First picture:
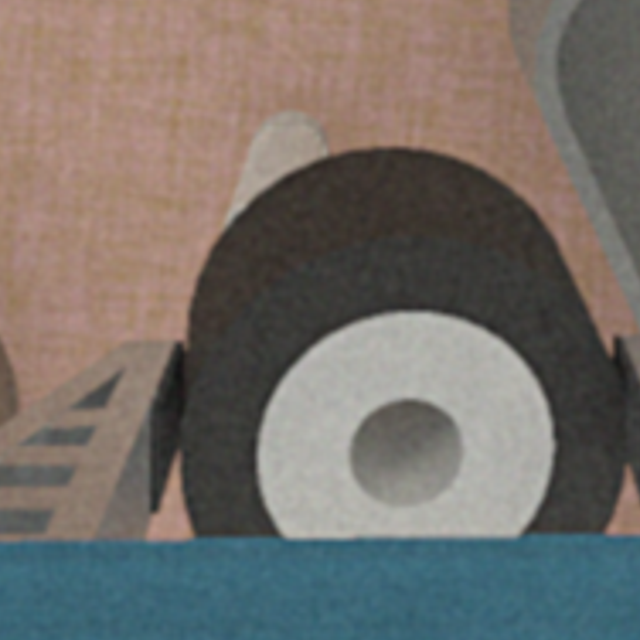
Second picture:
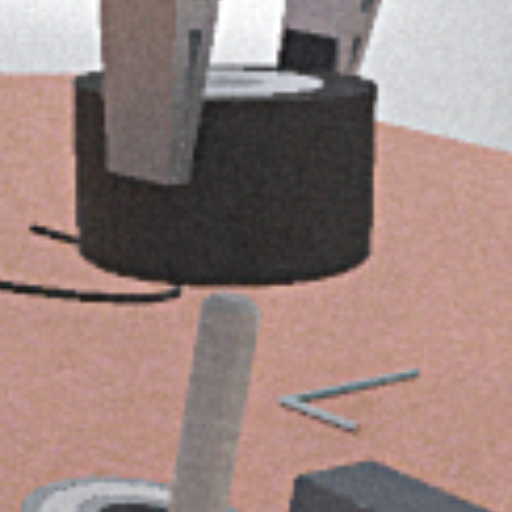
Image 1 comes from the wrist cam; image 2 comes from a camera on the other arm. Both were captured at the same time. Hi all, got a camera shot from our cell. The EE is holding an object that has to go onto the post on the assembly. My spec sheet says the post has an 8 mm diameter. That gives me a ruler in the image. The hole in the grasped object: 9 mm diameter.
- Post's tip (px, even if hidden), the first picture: [242, 344]
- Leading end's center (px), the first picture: [383, 331]
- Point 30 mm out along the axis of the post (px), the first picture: [208, 478]
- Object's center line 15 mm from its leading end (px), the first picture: [399, 417]
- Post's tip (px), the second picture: [233, 297]
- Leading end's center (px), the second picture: [225, 253]
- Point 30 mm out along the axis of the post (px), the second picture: [272, 65]
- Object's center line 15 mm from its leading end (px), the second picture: [225, 128]
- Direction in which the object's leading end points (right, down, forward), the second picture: [-0.02, 0.94, 0.34]
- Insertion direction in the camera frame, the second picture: [-0.18, 0.94, 0.30]
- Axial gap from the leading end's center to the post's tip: 8 mm
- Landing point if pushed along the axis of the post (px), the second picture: [214, 319]
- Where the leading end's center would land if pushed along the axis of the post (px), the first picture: [383, 302]
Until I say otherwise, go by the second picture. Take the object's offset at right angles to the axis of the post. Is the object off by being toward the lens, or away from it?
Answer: Toward the lens, 14 mm.
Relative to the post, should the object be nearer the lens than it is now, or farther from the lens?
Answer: Farther
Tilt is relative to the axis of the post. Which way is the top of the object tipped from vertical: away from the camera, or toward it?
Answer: toward
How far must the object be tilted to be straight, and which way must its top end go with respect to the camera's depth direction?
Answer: 2 degrees, top end away from the camera
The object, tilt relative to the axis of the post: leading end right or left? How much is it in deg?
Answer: 9° right
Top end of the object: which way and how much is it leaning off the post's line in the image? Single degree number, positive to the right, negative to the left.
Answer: -9°
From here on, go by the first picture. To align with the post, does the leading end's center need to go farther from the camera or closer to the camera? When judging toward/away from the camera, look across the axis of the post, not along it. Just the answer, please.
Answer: Farther
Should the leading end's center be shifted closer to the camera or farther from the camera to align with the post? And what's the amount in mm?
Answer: 6 mm farther
